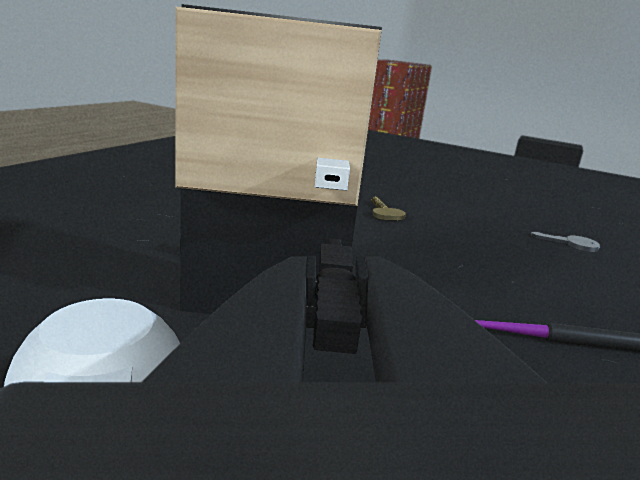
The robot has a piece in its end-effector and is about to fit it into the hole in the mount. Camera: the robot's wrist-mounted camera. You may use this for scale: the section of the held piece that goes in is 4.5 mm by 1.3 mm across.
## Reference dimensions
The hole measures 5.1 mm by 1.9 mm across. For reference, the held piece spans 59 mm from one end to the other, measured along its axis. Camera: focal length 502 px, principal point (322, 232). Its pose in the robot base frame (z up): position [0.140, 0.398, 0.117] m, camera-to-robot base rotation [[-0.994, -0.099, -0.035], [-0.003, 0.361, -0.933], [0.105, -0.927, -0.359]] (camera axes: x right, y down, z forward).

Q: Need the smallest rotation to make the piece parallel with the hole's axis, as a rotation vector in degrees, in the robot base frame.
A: [0, 0, 1]

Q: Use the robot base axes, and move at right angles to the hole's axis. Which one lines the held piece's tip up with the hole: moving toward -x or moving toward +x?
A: +x

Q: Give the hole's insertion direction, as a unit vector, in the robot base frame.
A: [0.00, -1.00, 0.00]

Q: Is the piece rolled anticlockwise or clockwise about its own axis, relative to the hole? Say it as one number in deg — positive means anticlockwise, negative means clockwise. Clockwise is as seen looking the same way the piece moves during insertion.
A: 0.0

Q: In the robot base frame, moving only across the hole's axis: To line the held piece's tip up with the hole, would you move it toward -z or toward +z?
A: +z

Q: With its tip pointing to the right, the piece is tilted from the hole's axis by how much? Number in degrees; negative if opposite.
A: 0.6

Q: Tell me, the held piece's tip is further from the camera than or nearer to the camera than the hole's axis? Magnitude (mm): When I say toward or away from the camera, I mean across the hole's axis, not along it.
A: 18.5 mm further

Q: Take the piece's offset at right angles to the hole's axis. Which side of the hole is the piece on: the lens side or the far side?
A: the far side
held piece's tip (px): (334, 240)
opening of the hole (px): (332, 178)
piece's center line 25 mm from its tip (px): (335, 272)
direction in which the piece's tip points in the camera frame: [0.01, -0.36, 0.93]

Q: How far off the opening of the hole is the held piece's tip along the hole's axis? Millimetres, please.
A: Can't tell exactly from nearly end-on: roughly 5 to 23 mm. A look from the side would help.
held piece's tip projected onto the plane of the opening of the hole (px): (334, 228)
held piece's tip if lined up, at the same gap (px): (332, 187)
